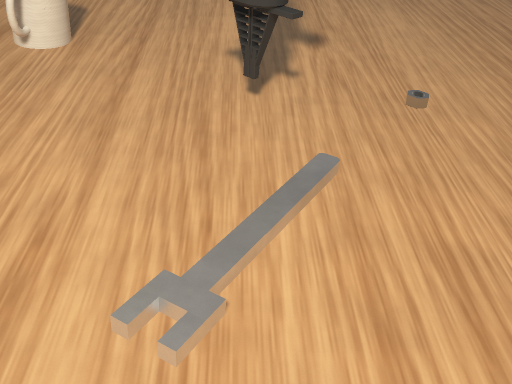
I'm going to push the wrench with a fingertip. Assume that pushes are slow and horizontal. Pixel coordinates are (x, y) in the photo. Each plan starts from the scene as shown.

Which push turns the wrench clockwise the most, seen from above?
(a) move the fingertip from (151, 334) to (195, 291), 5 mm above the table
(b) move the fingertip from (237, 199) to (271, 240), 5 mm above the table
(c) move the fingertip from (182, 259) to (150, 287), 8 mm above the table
(b)
